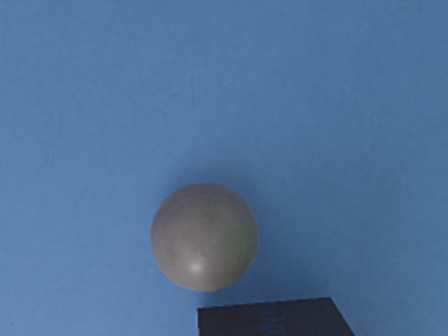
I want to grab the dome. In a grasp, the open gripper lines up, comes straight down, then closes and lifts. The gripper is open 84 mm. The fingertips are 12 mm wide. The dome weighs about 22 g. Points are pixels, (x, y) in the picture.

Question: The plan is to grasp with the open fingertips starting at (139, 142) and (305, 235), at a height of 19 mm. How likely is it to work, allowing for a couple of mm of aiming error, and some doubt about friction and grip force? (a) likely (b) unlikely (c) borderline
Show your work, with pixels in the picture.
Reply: Way in: clear.
Between the pads: nothing. They close 2 mm to the side of it.
Answer: b
